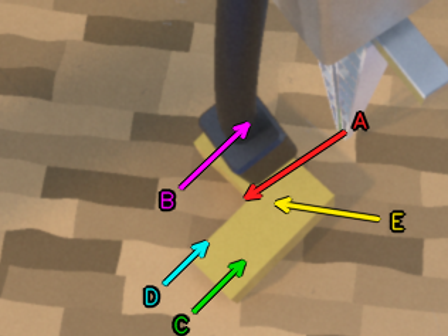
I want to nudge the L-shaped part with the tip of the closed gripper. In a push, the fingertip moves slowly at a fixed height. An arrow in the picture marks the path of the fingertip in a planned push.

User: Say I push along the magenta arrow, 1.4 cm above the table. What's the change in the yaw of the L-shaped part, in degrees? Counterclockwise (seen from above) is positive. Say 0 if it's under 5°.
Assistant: -31
